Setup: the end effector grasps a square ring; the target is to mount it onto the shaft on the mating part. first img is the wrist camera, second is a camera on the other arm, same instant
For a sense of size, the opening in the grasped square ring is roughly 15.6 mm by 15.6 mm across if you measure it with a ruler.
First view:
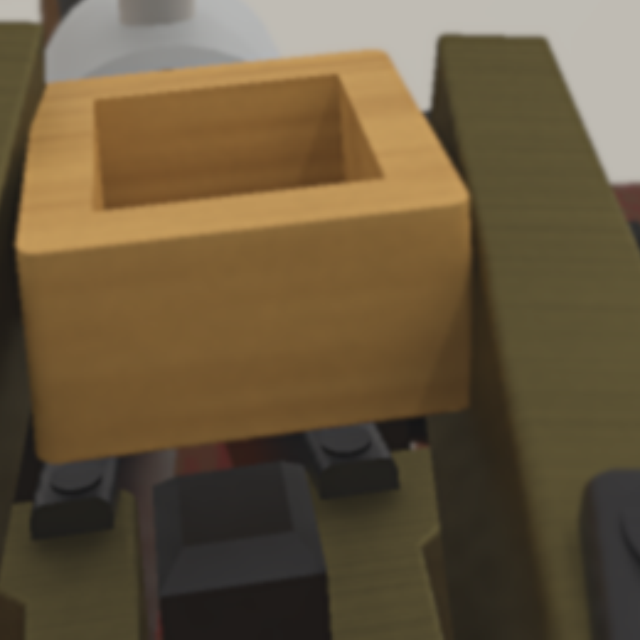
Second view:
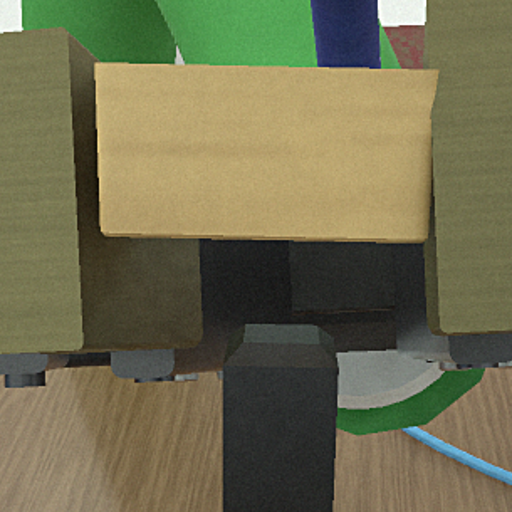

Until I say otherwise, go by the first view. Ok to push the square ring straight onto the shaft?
Yes. It's lined up and straight, so push it straight on.

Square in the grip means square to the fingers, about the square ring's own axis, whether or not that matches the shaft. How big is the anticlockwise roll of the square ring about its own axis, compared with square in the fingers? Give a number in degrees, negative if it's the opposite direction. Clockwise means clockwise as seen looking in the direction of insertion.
6.2

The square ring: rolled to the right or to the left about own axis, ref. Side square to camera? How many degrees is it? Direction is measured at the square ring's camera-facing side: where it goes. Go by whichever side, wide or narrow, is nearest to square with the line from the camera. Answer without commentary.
right, 3.4°
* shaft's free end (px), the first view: [233, 502]
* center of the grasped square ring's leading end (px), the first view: [241, 320]
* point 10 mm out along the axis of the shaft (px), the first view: [221, 345]
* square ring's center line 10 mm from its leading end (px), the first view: [229, 161]
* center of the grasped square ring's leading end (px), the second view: [267, 217]
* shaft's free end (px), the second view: [281, 333]
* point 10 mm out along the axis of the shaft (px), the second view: [284, 217]
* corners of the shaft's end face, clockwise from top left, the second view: [246, 323], [317, 325], [319, 344], [243, 342]
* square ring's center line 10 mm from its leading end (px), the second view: [269, 89]
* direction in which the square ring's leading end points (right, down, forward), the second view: [-0.02, 0.96, 0.29]
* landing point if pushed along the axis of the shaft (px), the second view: [265, 339]
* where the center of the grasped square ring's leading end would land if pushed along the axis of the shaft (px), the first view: [252, 477]

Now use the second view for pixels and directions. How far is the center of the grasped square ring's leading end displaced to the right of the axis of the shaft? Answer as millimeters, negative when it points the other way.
-1.4

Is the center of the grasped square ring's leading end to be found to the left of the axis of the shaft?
yes
